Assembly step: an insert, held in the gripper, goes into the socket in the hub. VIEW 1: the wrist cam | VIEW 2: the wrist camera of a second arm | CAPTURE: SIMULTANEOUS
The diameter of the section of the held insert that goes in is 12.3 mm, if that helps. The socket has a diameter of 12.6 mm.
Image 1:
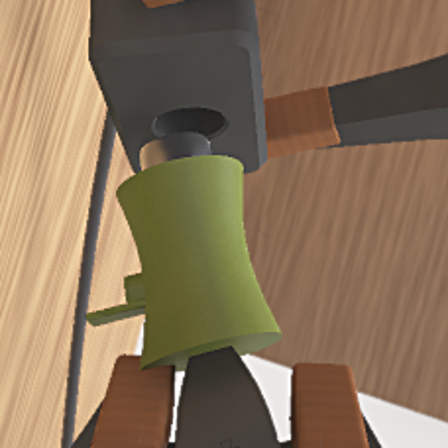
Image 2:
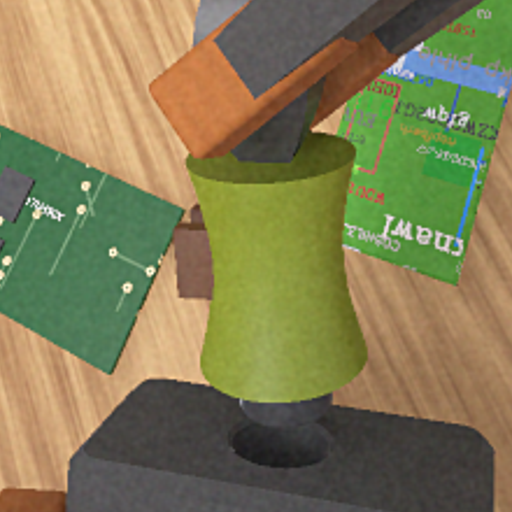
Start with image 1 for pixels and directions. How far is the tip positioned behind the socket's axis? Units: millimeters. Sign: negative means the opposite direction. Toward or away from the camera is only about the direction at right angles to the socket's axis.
0.4
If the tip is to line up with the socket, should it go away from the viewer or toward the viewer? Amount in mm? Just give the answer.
Toward, 0.4 mm
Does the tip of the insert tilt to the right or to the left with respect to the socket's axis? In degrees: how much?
Left, 8.4°
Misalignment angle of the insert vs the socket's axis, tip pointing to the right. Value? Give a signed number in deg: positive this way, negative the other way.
-8.4
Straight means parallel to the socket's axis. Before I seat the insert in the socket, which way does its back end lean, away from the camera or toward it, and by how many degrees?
Away from the camera, by 3.9 degrees.
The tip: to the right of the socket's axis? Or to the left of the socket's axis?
Left
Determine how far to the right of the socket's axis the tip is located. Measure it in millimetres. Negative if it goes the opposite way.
-3.0
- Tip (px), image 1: (173, 146)
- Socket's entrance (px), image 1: (190, 126)
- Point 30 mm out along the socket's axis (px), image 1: (197, 304)
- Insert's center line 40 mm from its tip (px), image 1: (221, 403)
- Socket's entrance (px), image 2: (280, 439)
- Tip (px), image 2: (286, 401)
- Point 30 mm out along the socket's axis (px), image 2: (292, 204)
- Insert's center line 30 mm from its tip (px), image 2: (272, 180)
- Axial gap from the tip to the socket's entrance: 3.5 mm
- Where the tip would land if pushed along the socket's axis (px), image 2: (285, 428)
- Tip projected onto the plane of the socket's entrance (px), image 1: (173, 128)
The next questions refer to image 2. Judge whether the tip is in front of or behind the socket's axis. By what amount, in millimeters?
Behind, 3.0 mm
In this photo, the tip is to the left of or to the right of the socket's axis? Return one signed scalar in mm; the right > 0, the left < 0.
0.6
